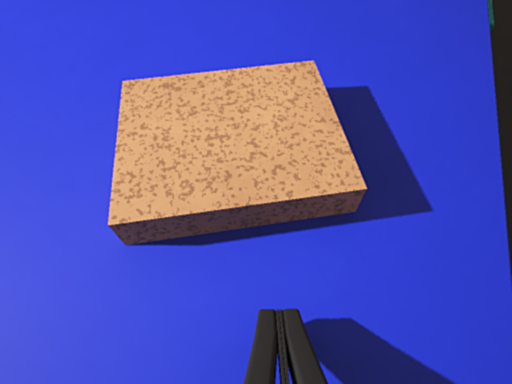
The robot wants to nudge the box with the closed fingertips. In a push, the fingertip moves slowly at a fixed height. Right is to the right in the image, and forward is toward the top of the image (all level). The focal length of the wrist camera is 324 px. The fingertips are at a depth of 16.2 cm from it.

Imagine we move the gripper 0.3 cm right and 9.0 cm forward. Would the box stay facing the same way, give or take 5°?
No.

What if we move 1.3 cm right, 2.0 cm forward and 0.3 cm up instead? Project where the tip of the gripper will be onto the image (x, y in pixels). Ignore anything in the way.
(301, 277)

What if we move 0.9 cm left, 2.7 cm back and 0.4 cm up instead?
(261, 381)
